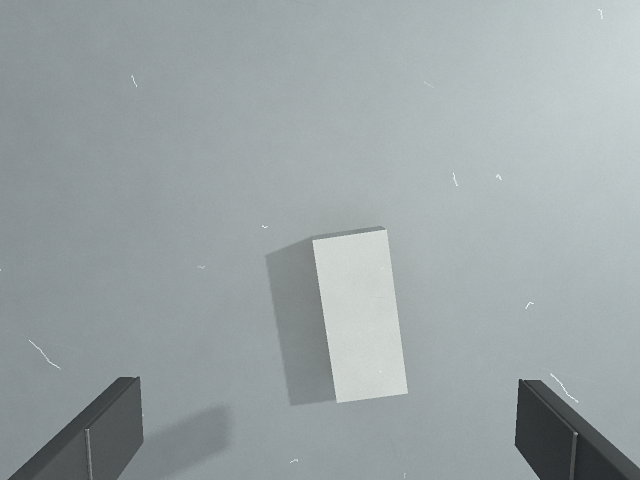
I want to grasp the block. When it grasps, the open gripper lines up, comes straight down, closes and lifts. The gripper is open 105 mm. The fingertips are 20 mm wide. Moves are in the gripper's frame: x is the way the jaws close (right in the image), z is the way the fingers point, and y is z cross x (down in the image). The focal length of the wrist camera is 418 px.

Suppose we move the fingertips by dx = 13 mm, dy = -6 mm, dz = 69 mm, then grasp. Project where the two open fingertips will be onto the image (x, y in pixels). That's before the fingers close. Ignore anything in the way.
[237, 314] and [475, 315]

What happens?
It's held firmly, and lifts cleanly.

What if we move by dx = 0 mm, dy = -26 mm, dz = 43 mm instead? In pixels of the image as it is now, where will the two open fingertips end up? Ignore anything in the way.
[187, 284] and [468, 285]

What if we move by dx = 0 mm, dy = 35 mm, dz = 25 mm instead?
[178, 464] and [477, 467]
